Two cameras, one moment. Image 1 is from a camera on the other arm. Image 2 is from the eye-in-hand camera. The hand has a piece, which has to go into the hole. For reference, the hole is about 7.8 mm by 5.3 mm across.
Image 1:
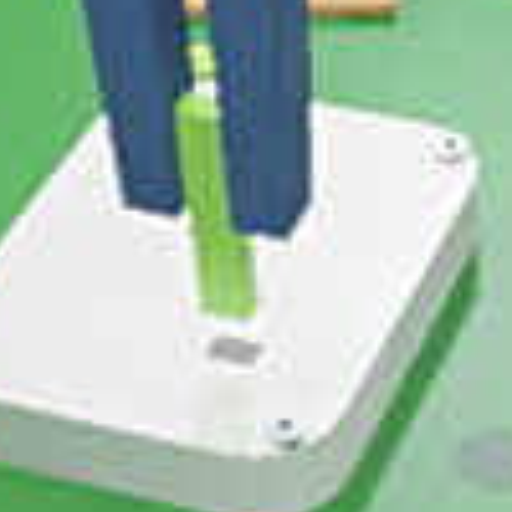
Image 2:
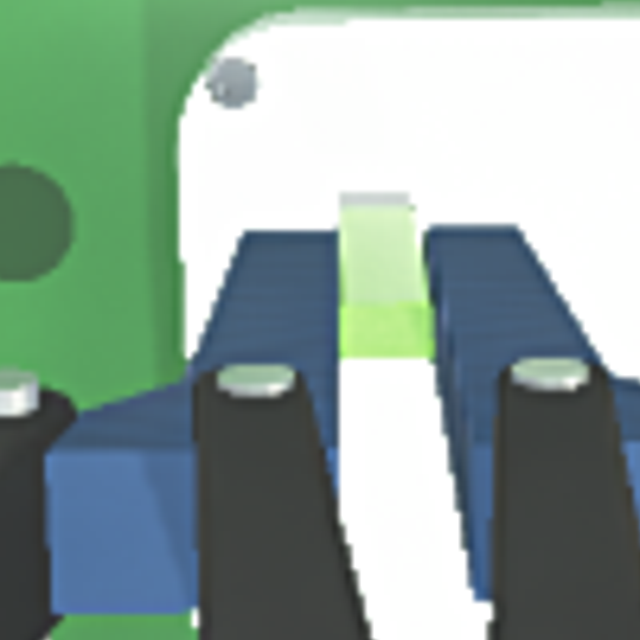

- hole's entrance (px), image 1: (234, 350)
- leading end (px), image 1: (230, 308)
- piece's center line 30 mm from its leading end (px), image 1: (210, 132)
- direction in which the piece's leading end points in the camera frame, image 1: [0.03, 0.82, 0.57]
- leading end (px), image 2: (376, 232)
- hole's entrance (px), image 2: (375, 214)
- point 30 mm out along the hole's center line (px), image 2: (382, 291)
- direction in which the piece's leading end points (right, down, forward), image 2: [-0.03, -0.21, 0.98]
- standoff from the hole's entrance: 7.5 mm
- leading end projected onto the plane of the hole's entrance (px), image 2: (375, 215)
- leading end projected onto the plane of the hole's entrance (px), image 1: (235, 349)
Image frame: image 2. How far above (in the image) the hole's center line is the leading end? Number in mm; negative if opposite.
-0.2
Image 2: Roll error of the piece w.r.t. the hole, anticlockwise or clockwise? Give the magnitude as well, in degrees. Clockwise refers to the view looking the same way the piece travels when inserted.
0°
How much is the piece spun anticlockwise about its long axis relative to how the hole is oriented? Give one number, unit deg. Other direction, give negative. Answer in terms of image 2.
0
